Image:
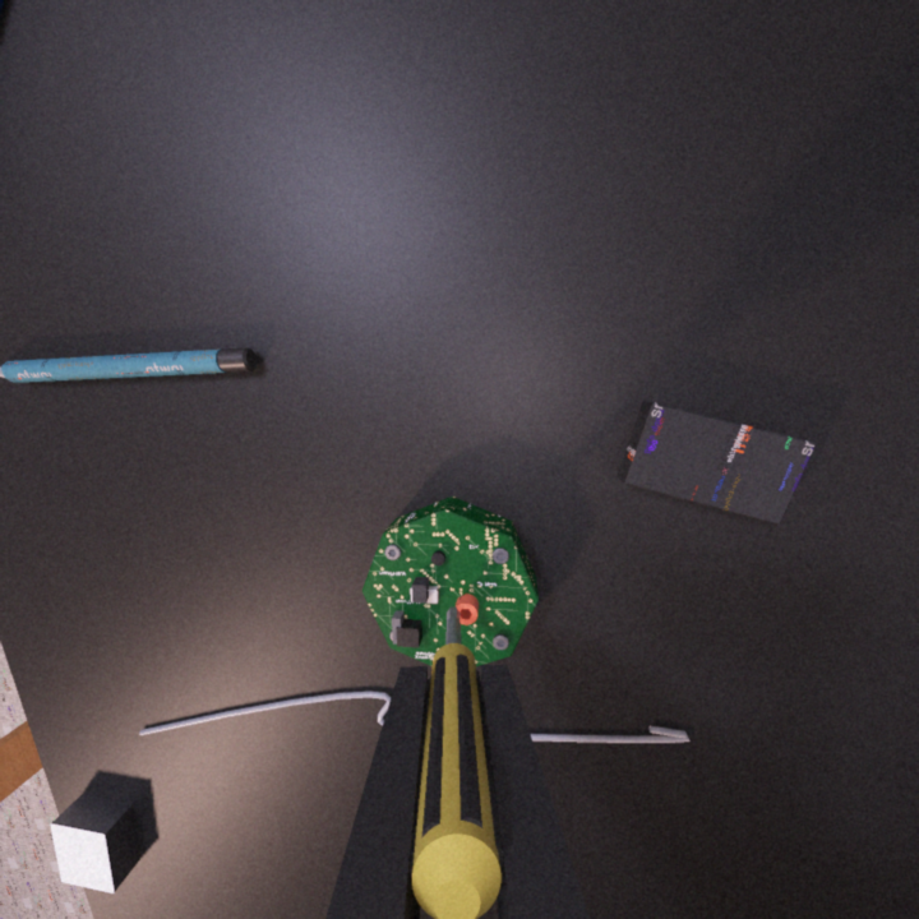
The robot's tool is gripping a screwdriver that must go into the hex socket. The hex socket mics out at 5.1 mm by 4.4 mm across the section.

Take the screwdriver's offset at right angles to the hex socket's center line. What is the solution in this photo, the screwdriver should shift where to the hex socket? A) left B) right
B

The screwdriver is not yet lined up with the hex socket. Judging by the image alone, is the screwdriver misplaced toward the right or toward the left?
Toward the left

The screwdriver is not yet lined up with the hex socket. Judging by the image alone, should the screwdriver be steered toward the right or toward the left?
Toward the right

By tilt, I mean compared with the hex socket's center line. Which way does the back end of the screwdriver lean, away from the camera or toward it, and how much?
Toward the camera, 13 degrees.

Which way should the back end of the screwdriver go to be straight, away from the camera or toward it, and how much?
Away from the camera, 13 degrees.

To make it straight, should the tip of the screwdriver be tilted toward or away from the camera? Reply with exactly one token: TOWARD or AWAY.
TOWARD

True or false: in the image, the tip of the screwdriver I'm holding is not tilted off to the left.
False

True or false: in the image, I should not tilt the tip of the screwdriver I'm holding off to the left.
True

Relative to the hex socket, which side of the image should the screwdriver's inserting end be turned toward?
Right

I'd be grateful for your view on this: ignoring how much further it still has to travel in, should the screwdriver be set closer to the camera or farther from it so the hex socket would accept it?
farther
